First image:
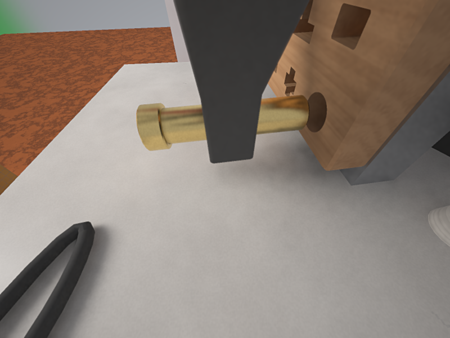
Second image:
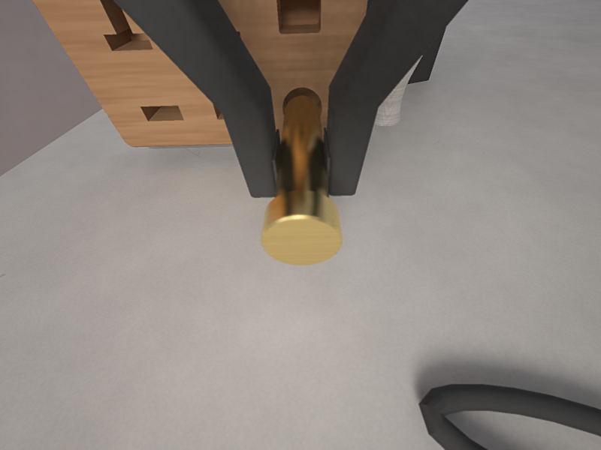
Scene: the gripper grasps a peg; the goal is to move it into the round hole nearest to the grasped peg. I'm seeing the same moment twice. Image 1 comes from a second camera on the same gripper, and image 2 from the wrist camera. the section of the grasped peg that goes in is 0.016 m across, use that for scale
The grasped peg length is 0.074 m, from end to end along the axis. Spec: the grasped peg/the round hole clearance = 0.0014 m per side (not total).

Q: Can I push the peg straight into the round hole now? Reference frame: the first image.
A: Yes. It's lined up and straight, so guide it straight in.
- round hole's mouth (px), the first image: [314, 112]
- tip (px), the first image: [302, 112]
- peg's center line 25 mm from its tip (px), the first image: [251, 117]
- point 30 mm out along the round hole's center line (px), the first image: [254, 119]
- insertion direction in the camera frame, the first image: [0.99, -0.12, 0.06]
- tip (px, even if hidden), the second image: [302, 113]
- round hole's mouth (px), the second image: [302, 109]
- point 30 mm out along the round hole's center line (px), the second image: [302, 142]
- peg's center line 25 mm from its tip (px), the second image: [302, 142]
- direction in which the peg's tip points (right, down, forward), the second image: [0.00, -0.76, 0.65]
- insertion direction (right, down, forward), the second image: [0.00, -0.76, 0.65]
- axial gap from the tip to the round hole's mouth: 6.7 mm
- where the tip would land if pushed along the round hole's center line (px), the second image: [302, 107]
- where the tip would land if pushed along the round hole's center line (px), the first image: [315, 111]
